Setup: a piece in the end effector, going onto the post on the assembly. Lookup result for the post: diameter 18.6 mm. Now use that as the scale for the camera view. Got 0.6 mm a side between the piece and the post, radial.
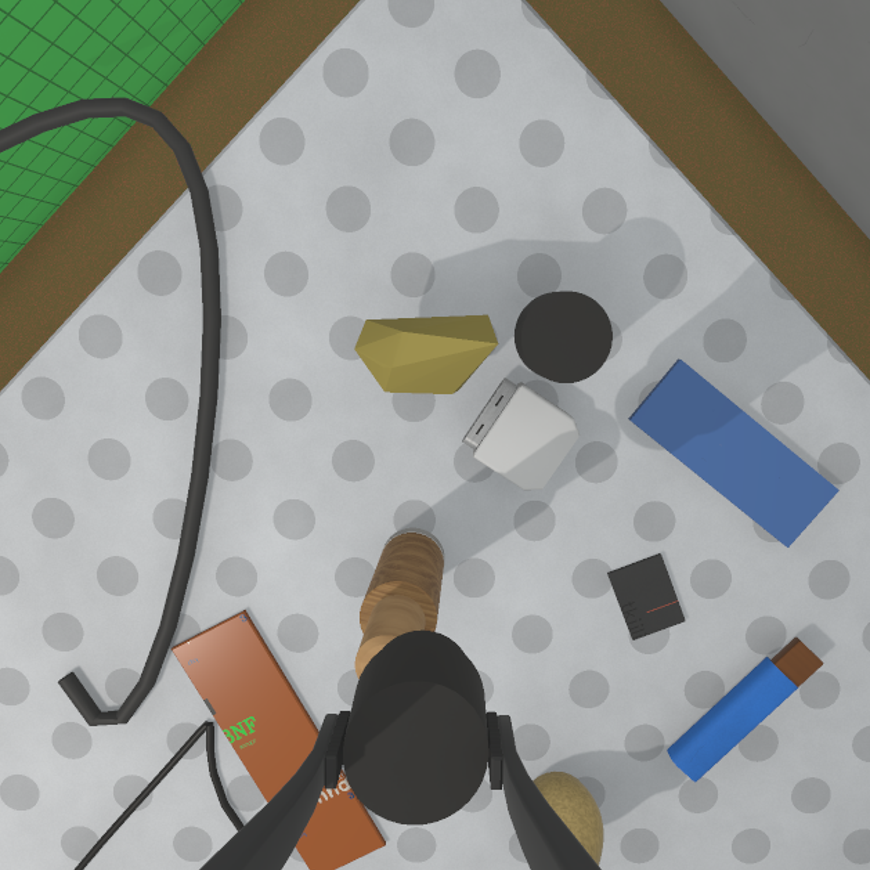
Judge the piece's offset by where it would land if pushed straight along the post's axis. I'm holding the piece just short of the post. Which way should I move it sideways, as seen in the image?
Left.
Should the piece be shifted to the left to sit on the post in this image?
Yes
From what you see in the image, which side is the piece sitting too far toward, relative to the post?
The right
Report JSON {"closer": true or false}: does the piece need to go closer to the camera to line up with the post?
{"closer": false}
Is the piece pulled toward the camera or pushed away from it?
pulled
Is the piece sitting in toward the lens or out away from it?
in
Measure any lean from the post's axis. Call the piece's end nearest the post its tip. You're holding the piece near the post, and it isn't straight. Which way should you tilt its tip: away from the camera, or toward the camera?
toward
